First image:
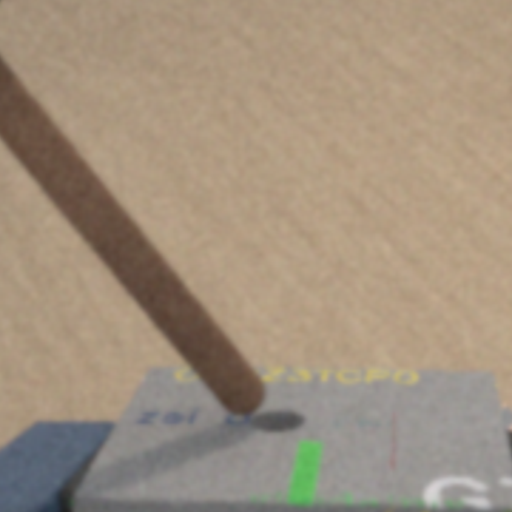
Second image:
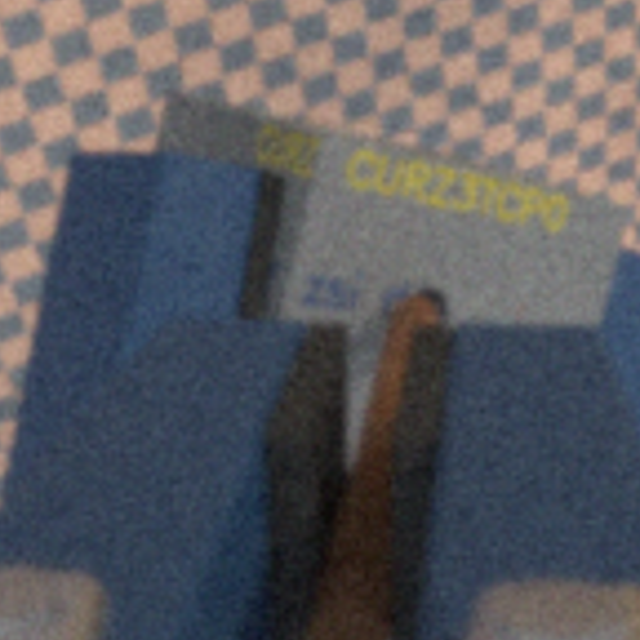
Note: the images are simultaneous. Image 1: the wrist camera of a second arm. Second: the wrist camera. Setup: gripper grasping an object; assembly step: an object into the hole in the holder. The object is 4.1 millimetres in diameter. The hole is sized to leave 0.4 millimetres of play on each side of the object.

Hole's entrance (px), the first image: (277, 421)
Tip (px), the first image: (255, 408)
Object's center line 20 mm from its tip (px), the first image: (109, 231)
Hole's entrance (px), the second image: (426, 313)
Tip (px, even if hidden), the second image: (415, 312)
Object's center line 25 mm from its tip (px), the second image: (396, 402)
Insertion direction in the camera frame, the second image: [-0.55, -0.30, 0.78]
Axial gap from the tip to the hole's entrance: 0.1 cm
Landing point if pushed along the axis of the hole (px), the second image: (408, 310)
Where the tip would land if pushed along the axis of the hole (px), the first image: (256, 420)
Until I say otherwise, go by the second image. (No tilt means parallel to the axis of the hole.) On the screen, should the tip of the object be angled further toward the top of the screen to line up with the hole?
No
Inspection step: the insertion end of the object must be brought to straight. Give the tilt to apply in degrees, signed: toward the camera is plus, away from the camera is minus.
31°
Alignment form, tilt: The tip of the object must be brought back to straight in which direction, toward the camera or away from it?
The tip must be brought back 31° toward the camera.
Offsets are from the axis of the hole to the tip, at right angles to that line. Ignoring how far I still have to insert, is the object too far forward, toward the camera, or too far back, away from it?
It's too far forward.
